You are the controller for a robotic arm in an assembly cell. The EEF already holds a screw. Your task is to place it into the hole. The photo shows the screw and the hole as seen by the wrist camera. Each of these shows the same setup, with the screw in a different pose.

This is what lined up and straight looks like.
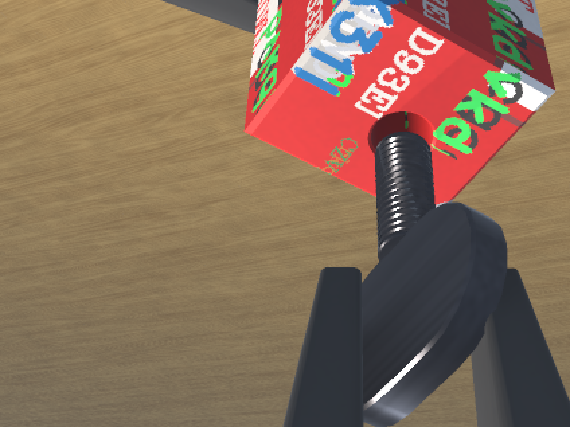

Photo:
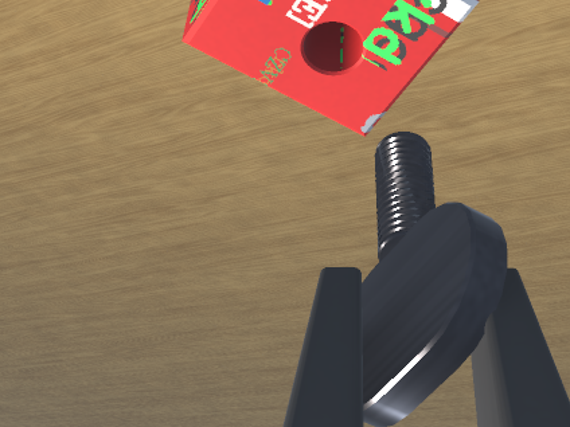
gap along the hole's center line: 12.6 mm

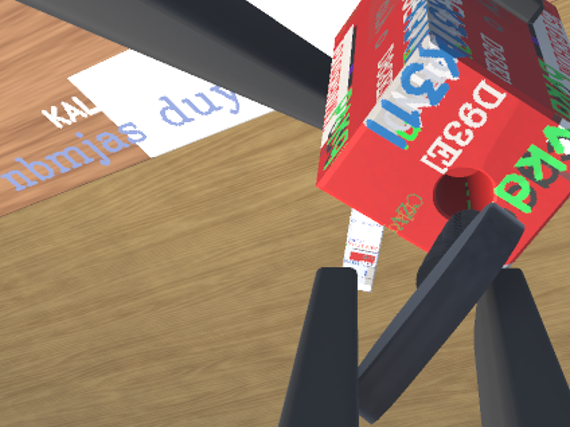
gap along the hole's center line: 6.7 mm

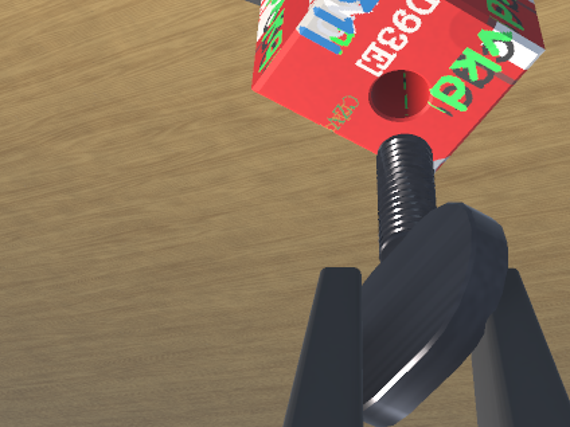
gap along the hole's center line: 11.0 mm

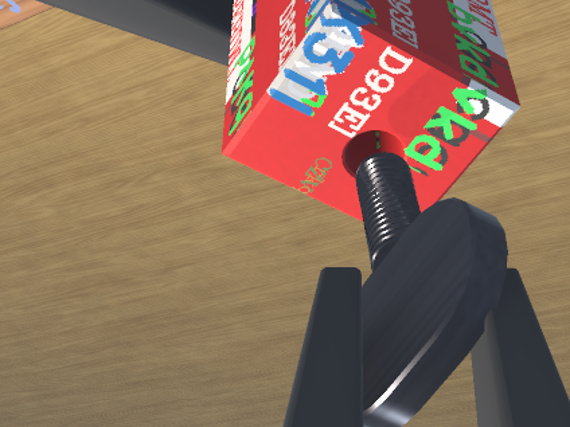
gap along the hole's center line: 4.9 mm

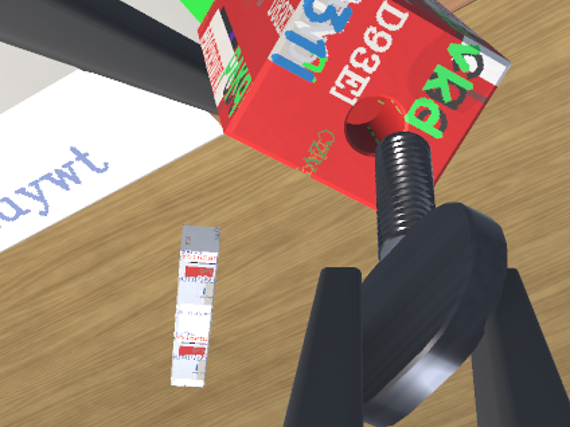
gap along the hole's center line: 7.9 mm
